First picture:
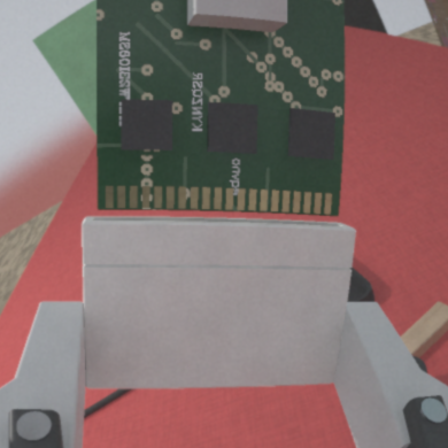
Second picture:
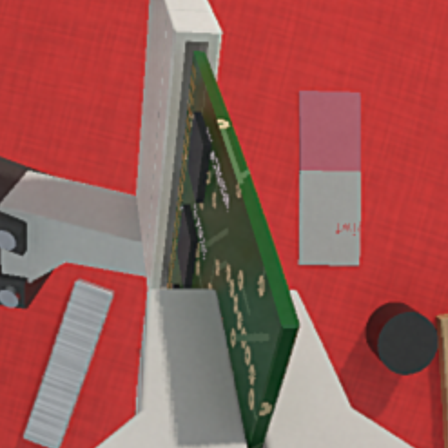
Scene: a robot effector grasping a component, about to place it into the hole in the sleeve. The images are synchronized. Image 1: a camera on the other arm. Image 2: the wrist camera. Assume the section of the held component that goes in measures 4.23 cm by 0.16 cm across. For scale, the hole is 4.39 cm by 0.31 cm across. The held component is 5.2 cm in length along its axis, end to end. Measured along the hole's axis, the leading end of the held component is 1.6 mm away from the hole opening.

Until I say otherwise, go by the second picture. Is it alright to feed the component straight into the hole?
Yes. It's lined up and straight, so slide it straight in.
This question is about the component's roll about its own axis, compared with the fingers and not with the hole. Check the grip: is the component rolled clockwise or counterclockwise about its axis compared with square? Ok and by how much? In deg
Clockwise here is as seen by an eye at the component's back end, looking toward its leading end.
0°
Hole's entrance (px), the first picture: (223, 220)
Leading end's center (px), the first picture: (223, 211)
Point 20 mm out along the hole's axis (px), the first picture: (227, 102)
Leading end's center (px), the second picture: (184, 183)
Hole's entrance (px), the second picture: (182, 178)
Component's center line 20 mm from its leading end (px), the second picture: (203, 271)
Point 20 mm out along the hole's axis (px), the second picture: (200, 263)
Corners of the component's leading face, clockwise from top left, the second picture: (192, 51), (204, 52), (175, 291), (166, 291)
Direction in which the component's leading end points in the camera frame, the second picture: [0.01, -0.67, 0.75]
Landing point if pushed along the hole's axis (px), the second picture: (183, 177)
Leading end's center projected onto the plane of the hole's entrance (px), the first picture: (222, 220)
